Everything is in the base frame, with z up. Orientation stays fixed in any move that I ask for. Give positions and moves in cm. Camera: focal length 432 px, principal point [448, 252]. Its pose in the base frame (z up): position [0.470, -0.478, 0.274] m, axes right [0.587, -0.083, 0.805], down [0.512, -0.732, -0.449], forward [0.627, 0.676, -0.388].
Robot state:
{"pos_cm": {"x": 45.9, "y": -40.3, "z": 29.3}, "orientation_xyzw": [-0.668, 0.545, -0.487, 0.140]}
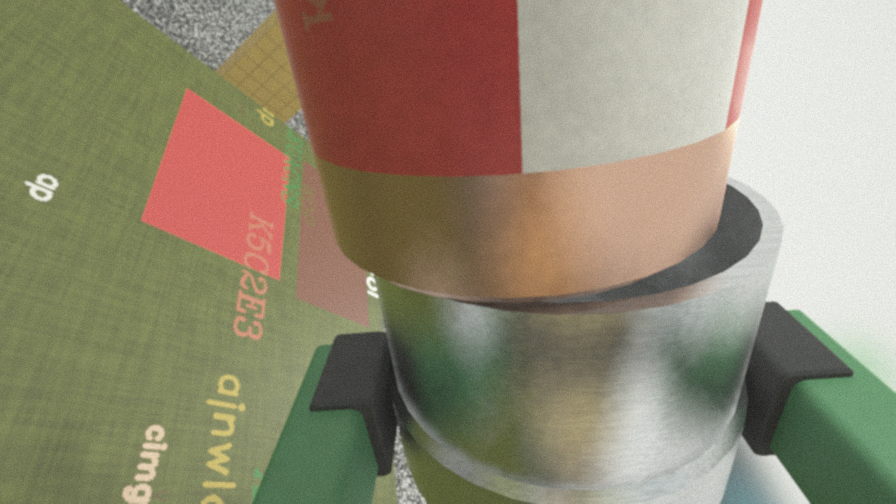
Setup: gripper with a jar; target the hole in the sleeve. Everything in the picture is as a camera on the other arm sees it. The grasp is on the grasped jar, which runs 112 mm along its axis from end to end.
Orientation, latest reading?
[-0.668, 0.545, -0.487, 0.140]
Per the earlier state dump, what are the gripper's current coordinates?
{"x": 45.9, "y": -40.3, "z": 29.3}
